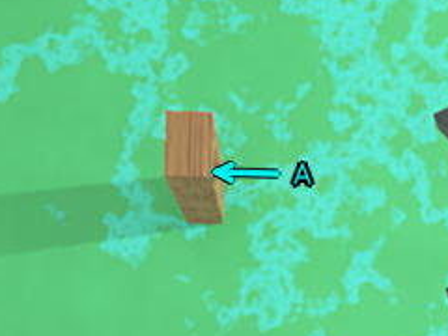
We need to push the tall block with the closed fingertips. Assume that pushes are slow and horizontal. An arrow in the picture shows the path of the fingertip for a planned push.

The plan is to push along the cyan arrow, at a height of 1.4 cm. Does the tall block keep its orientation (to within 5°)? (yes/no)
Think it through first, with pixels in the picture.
The push goes from (276, 173) to (216, 172).
In the picture, it goes mostly left.
The center of mass is at (198, 175). Projected to the push's height, it's at (204, 194).
The push's line passes above the center of mass.
Pushing left, above the center of mass, turns it counterclockwise.
Answer: no
